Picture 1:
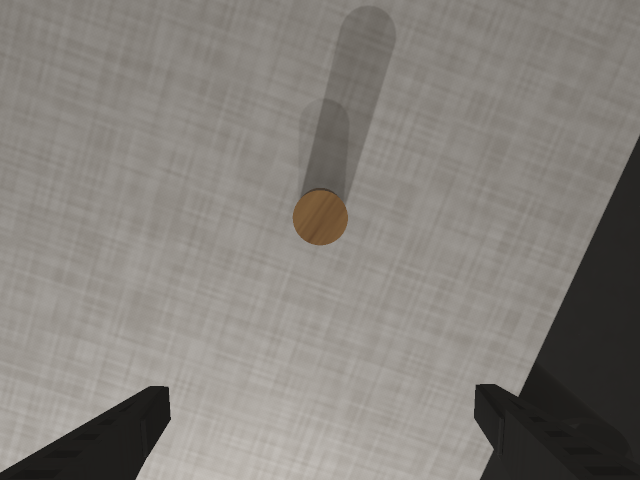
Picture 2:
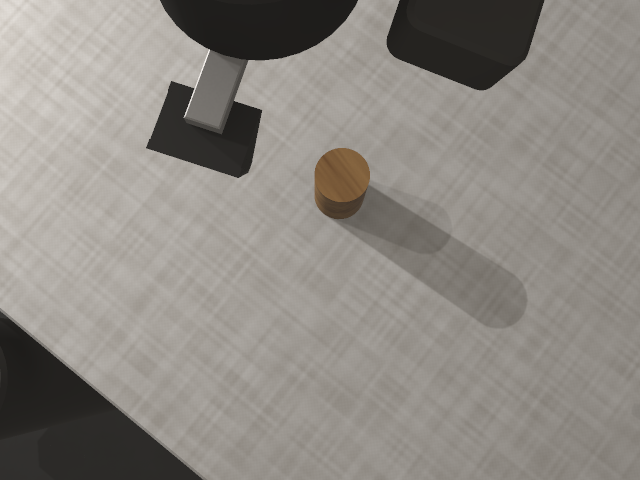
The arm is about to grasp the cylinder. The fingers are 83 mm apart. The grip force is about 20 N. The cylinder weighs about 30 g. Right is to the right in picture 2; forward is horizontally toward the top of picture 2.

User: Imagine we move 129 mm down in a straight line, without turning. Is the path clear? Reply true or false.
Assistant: true
